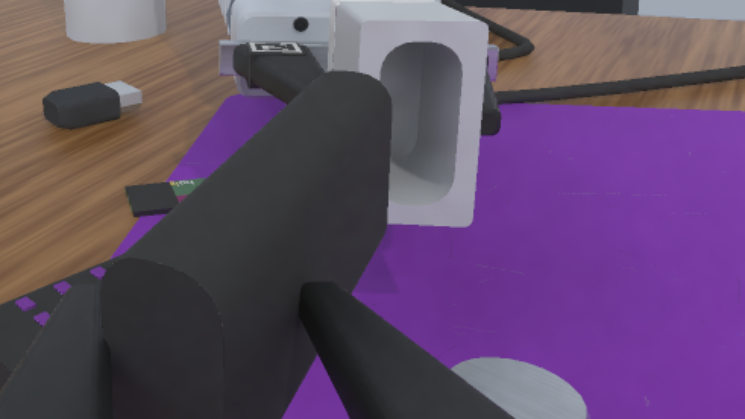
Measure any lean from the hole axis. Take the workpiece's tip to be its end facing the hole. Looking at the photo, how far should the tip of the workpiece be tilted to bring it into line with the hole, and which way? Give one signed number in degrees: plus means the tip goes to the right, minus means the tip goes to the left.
-25°
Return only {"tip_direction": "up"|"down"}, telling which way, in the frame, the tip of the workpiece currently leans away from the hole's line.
{"tip_direction": "up"}
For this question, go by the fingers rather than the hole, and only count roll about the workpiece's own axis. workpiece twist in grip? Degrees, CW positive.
-2°
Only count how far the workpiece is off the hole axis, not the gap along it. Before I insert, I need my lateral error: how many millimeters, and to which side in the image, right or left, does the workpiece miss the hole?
21.1 mm, left
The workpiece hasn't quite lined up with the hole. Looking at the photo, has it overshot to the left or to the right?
It has overshot to the left.
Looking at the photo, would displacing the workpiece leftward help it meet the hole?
No
